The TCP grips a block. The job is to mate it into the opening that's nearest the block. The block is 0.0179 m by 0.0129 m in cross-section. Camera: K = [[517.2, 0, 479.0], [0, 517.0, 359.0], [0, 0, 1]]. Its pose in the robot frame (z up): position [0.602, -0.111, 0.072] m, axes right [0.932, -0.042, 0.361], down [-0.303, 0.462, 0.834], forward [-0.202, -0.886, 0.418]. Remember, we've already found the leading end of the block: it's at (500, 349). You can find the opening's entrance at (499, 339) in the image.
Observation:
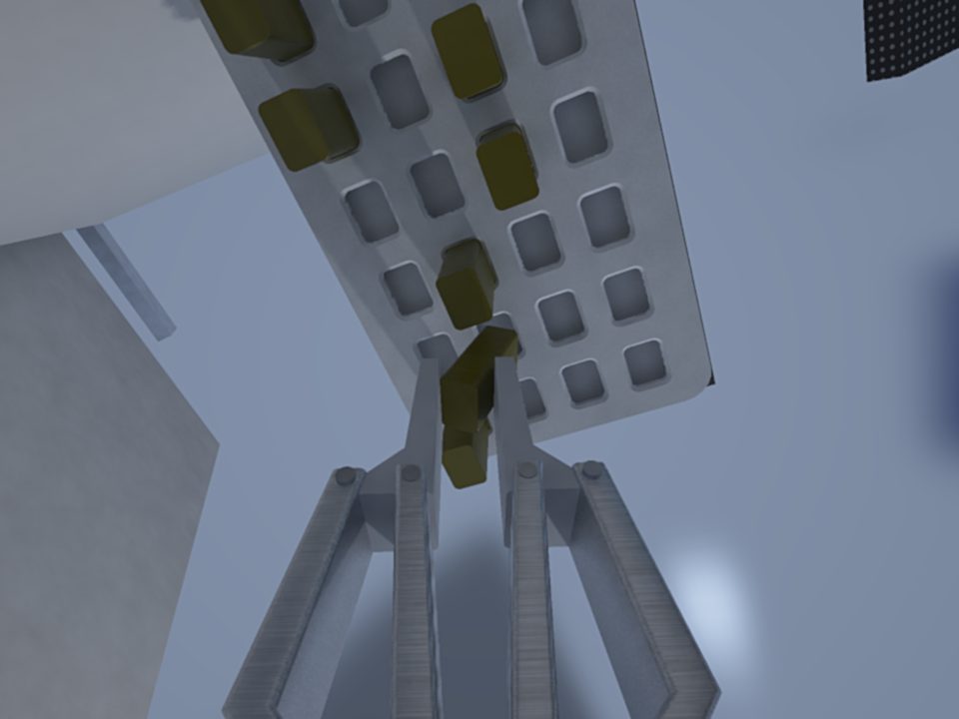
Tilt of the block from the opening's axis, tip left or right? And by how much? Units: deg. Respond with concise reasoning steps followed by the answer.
Tip at (500, 349)
30 mm back along its center line: (466, 395)
If it were straight, that would be at (499, 393)
The difference has a component of 33.5 px left
At about 3.25 px/mm, that's 33.5 / 3.25 = 10.3 mm
Its back end leans asin(10.3 / 30) = 20° that way, so its tip points right
Answer: right, 20 deg
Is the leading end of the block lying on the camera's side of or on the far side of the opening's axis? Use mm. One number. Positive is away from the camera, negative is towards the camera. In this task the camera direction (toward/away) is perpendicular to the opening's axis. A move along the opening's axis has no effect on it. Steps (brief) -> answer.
Tip at (500, 349), opening at (499, 339)
Gap along the axis ≈ 10.9 mm
Pushed straight in, it lands at (500, 336)
Its miss has a component of 3.3 px towards the camera
Scale that way ≈ 2.41 px/mm
Offset = 3.3 / 2.41 = 1.4 mm
Answer: -1.4
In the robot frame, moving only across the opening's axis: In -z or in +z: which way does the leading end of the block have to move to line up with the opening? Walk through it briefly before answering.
Move right ≈ -0.5 mm, along [0.93, 0.00, 0.36]
Move away from the camera ≈ 1.4 mm, along [-0.36, 0.00, 0.93]
z: -0.5 × 0.36 + 1.4 × 0.93 = 1.1 mm
Answer: +z
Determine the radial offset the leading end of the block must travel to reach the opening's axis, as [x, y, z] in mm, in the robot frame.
[-0.9, 0.0, 1.1]
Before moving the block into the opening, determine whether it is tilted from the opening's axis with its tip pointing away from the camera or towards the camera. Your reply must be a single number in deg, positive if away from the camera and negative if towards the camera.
-4
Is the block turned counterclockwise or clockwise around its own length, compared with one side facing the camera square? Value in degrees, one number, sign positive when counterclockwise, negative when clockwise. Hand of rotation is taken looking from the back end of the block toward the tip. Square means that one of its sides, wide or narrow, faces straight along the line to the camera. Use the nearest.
+31
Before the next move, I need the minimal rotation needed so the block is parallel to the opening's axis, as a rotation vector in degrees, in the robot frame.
[3, 0, -20]
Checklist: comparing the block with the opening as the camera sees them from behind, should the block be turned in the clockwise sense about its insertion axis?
No
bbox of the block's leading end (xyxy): [483, 324, 518, 374]
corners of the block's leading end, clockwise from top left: (483, 324), (518, 330), (516, 374), (483, 367)
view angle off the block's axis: 36 deg
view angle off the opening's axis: 25 deg
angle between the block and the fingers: 25 deg
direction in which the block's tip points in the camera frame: [0.38, -0.49, 0.78]
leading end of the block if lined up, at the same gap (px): (499, 353)
